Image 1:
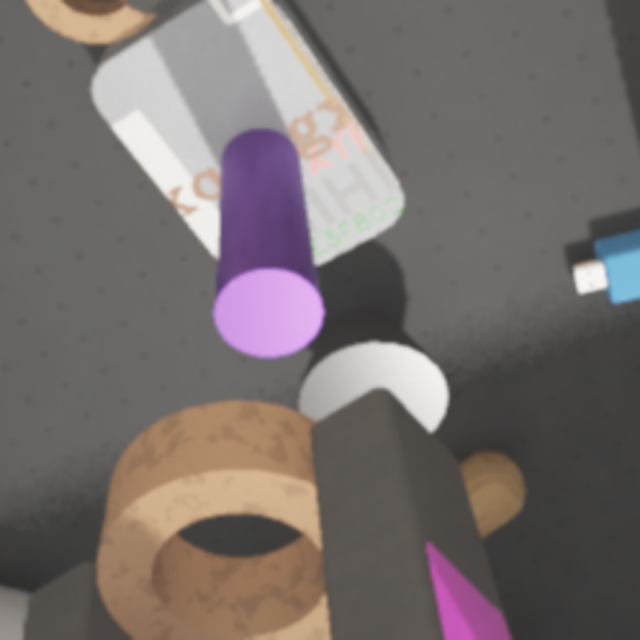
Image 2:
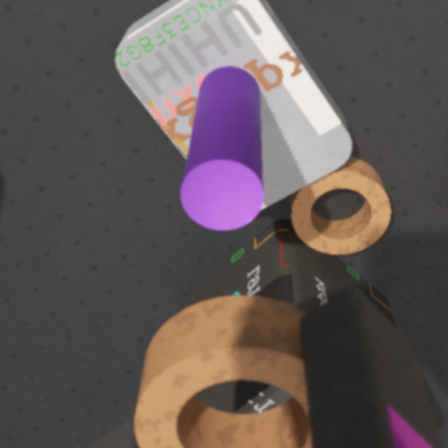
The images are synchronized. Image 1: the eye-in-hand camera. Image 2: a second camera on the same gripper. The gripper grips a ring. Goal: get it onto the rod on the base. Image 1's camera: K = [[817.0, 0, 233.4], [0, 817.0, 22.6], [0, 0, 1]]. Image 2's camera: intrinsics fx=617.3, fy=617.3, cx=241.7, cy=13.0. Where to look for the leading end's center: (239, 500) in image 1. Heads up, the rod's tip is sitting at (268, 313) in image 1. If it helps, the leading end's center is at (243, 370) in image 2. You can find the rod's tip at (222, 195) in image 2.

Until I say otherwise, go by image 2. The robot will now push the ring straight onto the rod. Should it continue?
Not yet. Shift the ring 5.2 mm left and 4.9 mm towards the camera. Then push it straight on.

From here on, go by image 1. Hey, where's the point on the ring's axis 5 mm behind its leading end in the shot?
(239, 539)

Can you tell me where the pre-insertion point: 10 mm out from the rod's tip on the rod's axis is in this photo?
(271, 358)

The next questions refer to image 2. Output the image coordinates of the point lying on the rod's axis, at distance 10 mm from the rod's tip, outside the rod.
(219, 226)

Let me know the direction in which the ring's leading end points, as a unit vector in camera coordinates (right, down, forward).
[0.01, -0.34, 0.94]

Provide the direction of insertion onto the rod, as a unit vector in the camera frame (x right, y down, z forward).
[0.01, -0.33, 0.94]

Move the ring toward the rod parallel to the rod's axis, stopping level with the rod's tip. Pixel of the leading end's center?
(245, 216)

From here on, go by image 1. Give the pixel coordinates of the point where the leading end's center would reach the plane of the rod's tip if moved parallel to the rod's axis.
(238, 288)
